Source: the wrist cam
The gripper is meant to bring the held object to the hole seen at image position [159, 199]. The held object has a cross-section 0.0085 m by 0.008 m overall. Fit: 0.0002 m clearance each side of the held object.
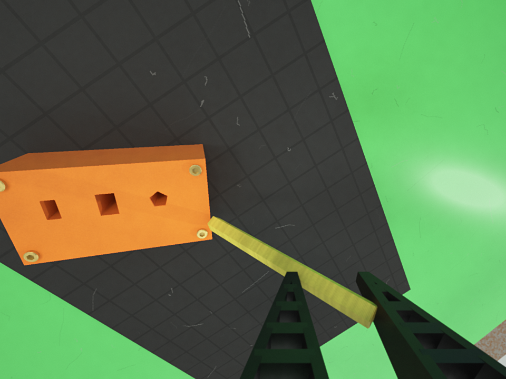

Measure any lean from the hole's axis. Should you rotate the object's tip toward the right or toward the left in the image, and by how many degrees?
Toward the right, 32°
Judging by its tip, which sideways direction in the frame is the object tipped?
Left
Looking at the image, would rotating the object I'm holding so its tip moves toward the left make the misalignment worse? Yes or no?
Yes
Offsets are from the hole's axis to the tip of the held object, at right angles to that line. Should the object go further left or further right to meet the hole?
left
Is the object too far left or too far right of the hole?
right
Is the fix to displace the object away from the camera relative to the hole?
No
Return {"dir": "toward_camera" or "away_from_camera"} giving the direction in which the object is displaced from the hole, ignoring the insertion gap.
{"dir": "away_from_camera"}
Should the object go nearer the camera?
Yes
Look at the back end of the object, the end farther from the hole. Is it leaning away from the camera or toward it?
Toward it
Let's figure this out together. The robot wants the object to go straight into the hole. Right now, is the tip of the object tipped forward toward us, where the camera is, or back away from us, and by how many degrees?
Back away from us, 6 degrees.
